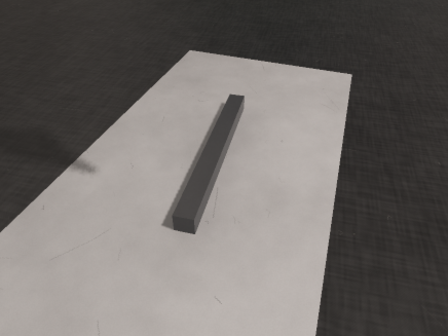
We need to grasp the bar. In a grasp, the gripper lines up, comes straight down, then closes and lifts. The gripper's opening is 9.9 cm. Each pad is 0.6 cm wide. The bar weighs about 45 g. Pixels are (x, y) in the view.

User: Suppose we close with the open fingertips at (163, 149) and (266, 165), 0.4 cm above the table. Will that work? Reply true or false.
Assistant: true
